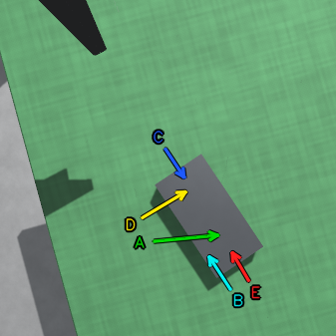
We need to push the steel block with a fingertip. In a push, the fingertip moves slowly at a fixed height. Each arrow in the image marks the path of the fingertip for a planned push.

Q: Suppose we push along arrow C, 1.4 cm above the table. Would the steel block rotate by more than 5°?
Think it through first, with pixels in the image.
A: The push goes from (165, 149) to (184, 177).
In the image, it goes mostly down.
The center of mass is at (208, 214).
The push's line passes through the center of mass.
Pushing down, through the center of mass, slides it with almost no turn.
Answer: No.
